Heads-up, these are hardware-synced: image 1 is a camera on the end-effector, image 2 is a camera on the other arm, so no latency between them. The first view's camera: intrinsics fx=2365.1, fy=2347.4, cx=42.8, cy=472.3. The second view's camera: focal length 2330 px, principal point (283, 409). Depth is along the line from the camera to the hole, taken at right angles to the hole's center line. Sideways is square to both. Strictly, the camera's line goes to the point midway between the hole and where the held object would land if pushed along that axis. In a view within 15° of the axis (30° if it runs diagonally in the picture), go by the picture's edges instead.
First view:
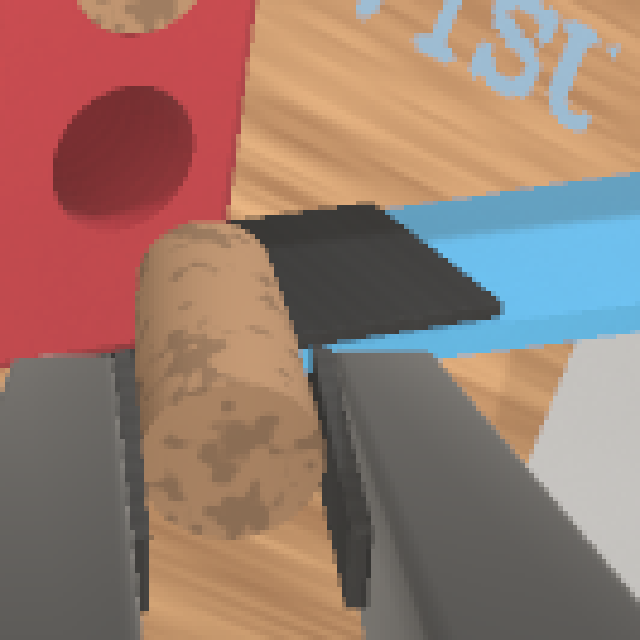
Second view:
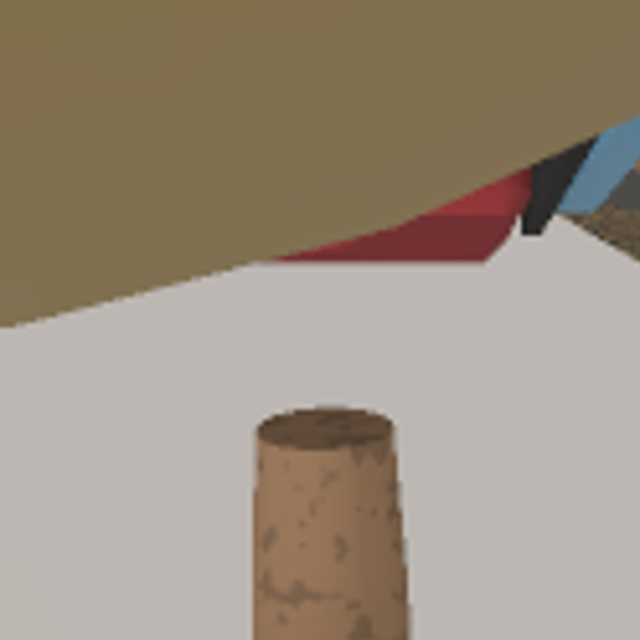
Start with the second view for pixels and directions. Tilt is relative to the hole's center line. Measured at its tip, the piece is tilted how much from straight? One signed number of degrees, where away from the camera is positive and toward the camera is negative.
-24°
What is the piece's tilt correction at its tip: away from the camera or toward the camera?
The tip needs 24° away from the camera.
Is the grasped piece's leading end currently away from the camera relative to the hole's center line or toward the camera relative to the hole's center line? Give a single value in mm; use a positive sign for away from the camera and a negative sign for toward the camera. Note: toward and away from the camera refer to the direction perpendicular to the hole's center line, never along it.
0.0
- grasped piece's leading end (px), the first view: (204, 281)
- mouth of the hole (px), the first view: (123, 159)
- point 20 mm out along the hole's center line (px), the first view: (246, 266)
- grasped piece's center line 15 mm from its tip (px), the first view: (220, 384)
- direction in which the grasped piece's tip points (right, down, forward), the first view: [-0.02, -0.55, 0.83]
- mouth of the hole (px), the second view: (272, 239)
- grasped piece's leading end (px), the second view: (324, 428)
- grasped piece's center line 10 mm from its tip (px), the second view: (329, 552)
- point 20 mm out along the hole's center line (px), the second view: (272, 500)
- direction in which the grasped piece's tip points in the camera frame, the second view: [-0.04, -0.95, -0.30]
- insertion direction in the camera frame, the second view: [0.00, -0.99, 0.11]
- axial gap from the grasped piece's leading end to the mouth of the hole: 14.5 mm
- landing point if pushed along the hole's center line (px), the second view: (323, 239)
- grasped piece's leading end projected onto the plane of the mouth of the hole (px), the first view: (118, 203)
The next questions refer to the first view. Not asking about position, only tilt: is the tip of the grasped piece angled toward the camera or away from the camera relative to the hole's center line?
away
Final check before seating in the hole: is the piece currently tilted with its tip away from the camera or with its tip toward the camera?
It is tilted with its tip 17° away from the camera.
